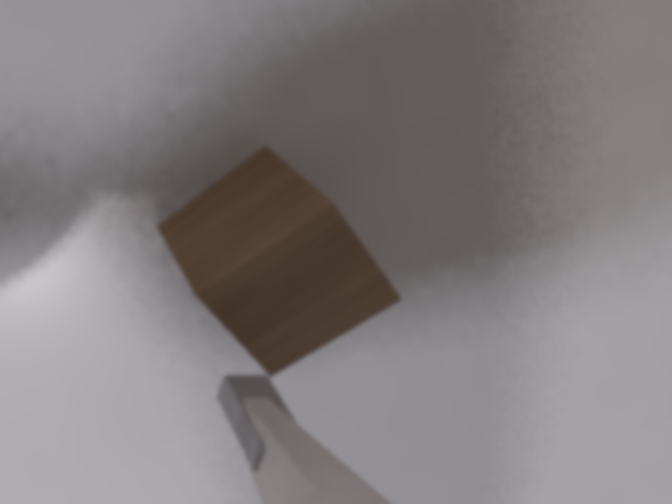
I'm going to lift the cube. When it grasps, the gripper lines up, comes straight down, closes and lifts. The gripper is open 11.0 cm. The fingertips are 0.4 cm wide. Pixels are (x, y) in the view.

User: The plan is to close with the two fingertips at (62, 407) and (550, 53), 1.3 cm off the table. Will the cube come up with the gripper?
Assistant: Yes
